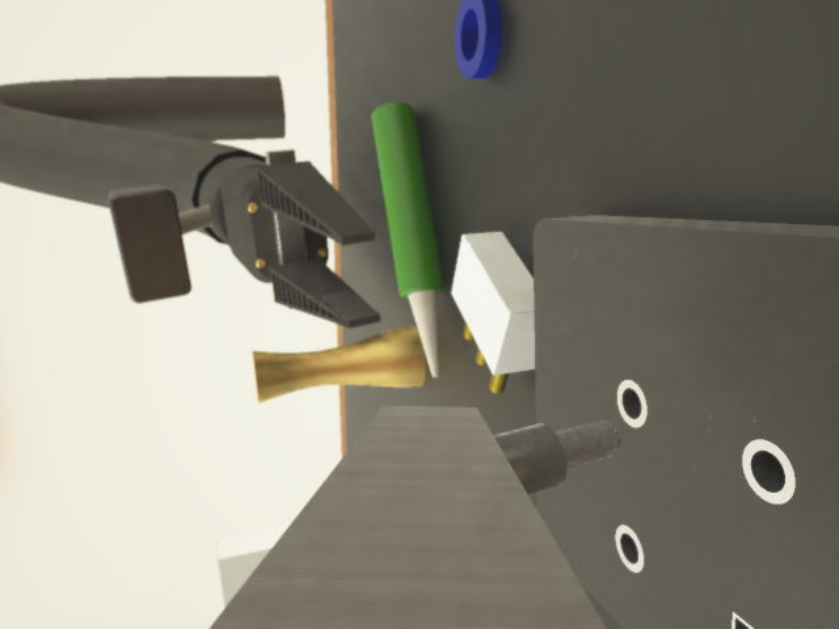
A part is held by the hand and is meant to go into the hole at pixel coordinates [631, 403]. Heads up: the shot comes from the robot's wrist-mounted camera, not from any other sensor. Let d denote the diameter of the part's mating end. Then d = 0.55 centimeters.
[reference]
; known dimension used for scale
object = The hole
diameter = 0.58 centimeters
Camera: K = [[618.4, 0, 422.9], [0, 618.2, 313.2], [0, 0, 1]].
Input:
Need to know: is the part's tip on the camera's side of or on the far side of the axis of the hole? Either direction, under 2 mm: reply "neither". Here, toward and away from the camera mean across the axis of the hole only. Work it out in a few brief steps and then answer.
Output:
Tip at [611, 436], hole at [631, 403]
Gap along the axis ≈ 15.2 mm
Pushed straight in, it lands at [694, 420]
Its miss has a component of 55.6 px towards the camera
Scale that way ≈ 3.63 px/mm
Offset = 55.6 / 3.63 = 15.3 mm
=> Camera's side

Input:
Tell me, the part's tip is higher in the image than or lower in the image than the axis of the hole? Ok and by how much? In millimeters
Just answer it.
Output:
4.7 mm lower

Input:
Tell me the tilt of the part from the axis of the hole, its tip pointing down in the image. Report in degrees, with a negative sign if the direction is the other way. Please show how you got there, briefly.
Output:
Tip at [611, 436]
10 mm back along its center line: [555, 452]
If it were straight, that would be at [553, 448]
The difference has a component of 4.5 px down in the image
At about 7.01 px/mm, that's 4.5 / 7.01 = 0.6 mm
Its tail end leans asin(0.6 / 10) = 3° that way, so its tip points up in the image
=> -3

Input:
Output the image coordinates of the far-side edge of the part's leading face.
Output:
[605, 437]

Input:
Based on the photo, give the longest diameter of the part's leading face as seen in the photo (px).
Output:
26

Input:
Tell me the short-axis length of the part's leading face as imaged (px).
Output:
14

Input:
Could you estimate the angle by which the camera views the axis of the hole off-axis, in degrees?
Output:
56

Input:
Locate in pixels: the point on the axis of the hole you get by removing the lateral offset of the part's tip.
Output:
[558, 416]
